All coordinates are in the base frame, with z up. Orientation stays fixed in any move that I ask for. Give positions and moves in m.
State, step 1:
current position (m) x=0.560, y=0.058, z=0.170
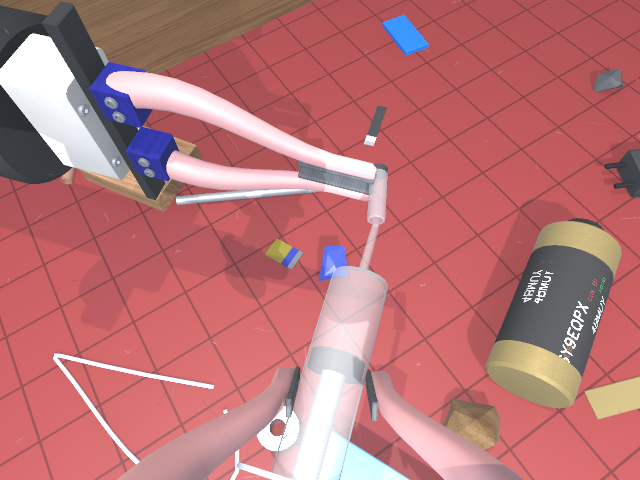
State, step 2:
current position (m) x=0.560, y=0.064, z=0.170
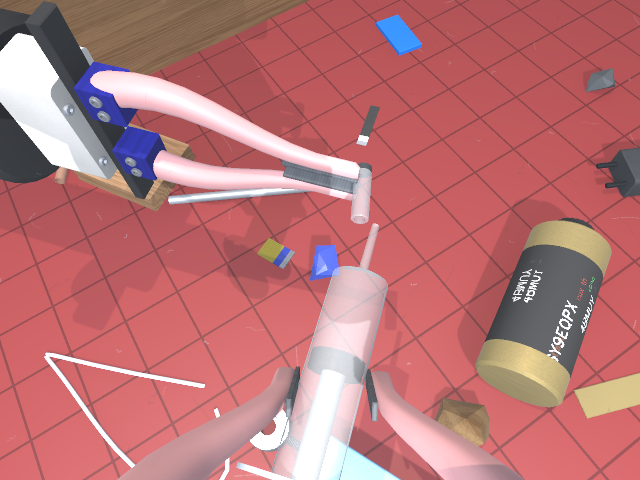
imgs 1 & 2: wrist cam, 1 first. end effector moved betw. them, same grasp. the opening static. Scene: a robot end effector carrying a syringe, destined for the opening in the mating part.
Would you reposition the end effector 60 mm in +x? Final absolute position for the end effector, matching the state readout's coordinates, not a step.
x=0.620, y=0.064, z=0.170
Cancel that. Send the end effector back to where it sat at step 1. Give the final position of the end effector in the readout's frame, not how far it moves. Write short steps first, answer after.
Now at x=0.560, y=0.064, z=0.170
Move by x=0.000, y=-0.006, z=0.000
x: 0.560 + 0.000 = 0.560
y: 0.064 - 0.006 = 0.058
z: 0.170 + 0.000 = 0.170
Answer: x=0.560, y=0.058, z=0.170
